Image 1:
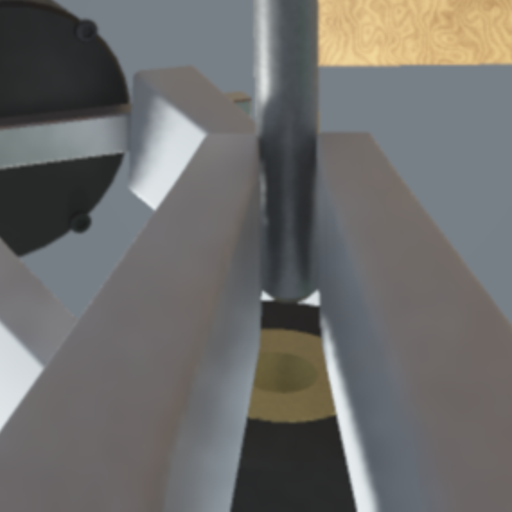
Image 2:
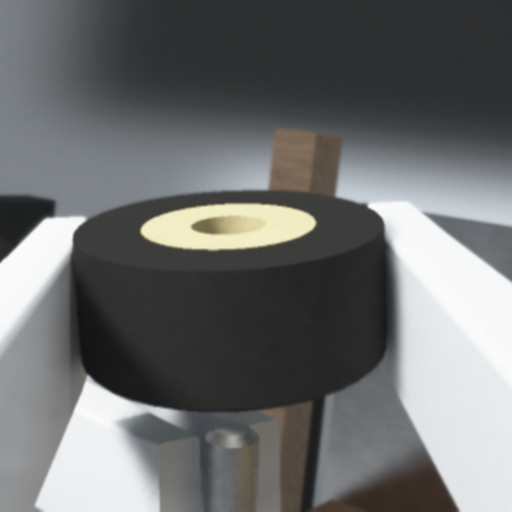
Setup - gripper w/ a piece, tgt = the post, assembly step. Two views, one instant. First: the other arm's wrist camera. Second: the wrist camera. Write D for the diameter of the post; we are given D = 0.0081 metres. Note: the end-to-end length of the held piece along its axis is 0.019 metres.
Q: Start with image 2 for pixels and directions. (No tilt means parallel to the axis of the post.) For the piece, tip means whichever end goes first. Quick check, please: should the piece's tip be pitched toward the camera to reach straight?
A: Yes
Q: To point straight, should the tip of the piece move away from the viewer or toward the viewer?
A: toward
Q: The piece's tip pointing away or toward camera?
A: away
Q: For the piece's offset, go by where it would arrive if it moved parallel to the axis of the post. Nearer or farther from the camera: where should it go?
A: farther
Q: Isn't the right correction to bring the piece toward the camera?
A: No
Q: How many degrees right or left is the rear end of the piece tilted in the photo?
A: 4° left.
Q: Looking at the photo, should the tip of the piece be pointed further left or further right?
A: It should be pointed further left.
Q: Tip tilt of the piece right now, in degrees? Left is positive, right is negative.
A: -4°
